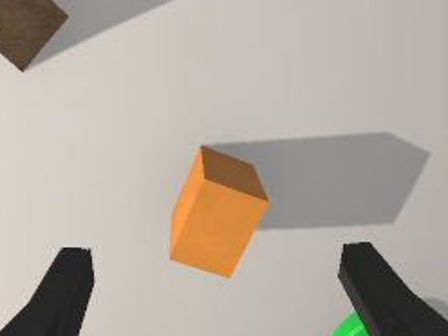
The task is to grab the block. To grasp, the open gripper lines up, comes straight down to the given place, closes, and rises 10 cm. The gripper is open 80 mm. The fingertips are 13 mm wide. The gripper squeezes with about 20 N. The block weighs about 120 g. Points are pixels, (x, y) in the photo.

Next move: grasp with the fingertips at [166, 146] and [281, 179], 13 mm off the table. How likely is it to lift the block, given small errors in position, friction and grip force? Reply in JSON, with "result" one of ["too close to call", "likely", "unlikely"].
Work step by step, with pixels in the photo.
Way in: clear.
The fingers overlap it by 49 mm from their tips.
Width at the pads: 38 mm
Once gripped, the pads press on it head-on.
Weight: about 120 g
Center of mass: [214, 208], 26 mm horizontally from the middle of where it's gripped
The pads can hold that.
Answer: {"result": "likely"}
